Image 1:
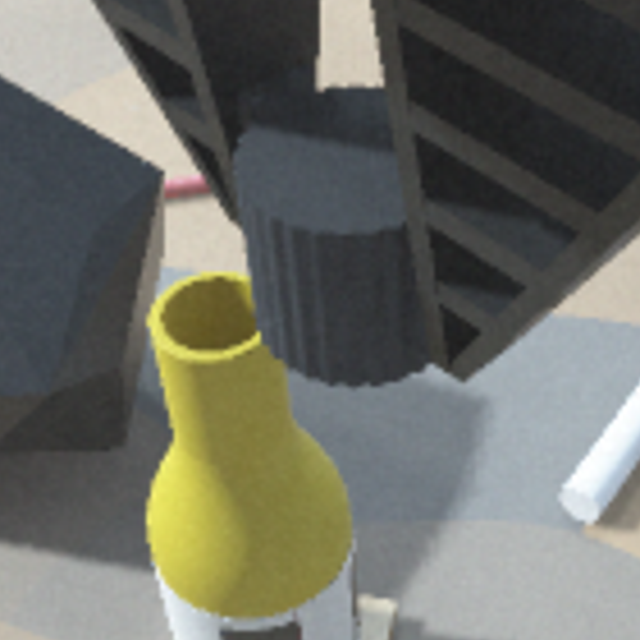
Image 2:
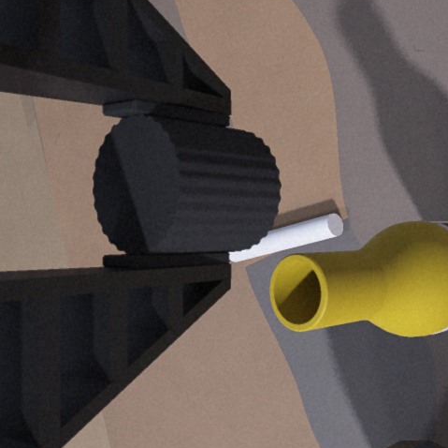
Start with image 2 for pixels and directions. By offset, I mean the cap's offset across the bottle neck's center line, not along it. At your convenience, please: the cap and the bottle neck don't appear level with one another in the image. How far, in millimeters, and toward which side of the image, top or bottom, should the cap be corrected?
Toward the bottom, 17.4 mm
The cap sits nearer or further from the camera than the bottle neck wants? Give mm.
Further, 4.4 mm.
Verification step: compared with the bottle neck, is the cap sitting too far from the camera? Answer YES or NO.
YES
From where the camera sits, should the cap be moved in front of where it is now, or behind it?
in front
